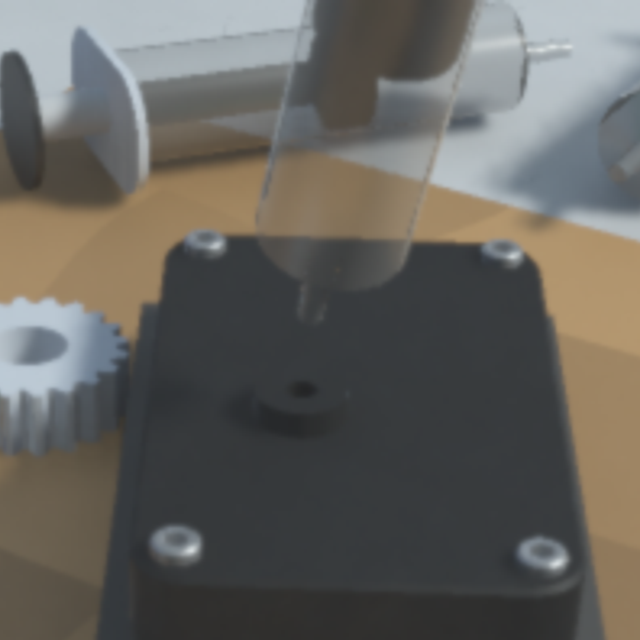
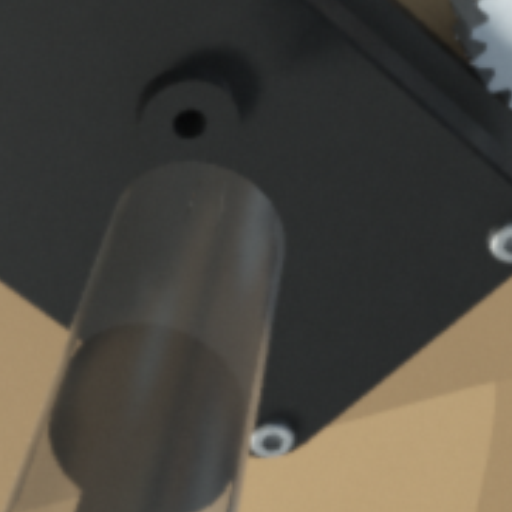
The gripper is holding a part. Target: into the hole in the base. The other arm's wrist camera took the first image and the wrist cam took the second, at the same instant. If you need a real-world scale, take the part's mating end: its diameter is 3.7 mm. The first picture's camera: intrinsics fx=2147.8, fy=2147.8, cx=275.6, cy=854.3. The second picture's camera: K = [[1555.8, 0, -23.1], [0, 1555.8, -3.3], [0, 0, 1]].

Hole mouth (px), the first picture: [301, 389]
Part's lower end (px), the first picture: [309, 315]
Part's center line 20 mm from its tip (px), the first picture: [345, 184]
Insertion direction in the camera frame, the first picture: [-0.03, 0.74, 0.67]
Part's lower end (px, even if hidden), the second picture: [213, 179]
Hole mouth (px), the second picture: [189, 124]
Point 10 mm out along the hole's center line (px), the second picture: [203, 170]
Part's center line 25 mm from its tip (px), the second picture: [179, 304]
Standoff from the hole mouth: 8.7 mm
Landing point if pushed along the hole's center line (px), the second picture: [200, 139]
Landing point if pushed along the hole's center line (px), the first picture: [306, 379]
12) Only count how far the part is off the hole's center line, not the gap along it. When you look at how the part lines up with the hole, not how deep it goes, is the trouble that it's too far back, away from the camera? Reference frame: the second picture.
Yes
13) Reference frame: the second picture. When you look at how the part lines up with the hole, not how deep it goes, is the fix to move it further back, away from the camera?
No
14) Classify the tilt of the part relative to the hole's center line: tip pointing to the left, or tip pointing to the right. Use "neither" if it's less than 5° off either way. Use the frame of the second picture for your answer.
Right
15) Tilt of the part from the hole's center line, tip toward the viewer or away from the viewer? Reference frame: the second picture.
Away
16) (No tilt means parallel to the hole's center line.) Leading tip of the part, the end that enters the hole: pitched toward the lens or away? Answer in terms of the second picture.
Away
